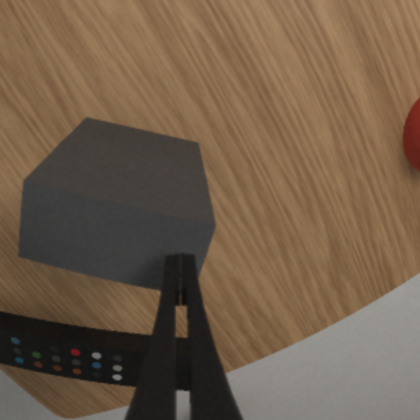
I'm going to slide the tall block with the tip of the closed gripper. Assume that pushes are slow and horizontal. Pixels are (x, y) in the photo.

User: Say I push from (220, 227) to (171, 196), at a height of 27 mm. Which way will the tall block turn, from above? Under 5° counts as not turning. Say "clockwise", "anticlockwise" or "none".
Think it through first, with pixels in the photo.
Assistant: In the photo, it goes mostly left.
The center of mass is at (126, 188). Projected to the push's height, it's at (131, 171).
The push's line passes through the center of mass.
Pushing left, through the center of mass, slides it with almost no turn.
Answer: none
